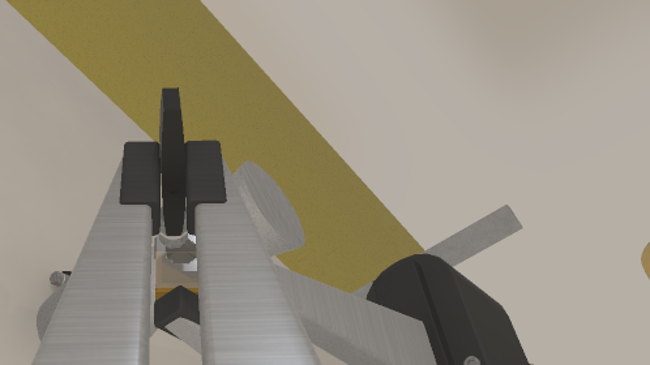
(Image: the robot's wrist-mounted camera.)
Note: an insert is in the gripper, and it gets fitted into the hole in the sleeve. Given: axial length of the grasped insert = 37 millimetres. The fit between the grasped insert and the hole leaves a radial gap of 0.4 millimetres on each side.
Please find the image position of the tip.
[173, 240]
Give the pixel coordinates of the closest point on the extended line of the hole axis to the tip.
[182, 240]
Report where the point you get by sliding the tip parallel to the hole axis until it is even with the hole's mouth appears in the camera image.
[173, 250]
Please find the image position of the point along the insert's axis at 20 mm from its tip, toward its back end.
[172, 168]
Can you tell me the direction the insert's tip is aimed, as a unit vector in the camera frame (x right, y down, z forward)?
[0.01, 0.81, 0.58]
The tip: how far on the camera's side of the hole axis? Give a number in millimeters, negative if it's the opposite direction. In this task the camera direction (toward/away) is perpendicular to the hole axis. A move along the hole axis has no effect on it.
+0.2
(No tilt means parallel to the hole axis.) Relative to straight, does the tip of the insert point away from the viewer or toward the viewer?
toward
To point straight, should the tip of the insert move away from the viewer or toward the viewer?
away
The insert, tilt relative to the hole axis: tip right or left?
right
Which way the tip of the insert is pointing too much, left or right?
It points too much to the right.
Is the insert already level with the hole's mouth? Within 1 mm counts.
no
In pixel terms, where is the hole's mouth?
[181, 250]
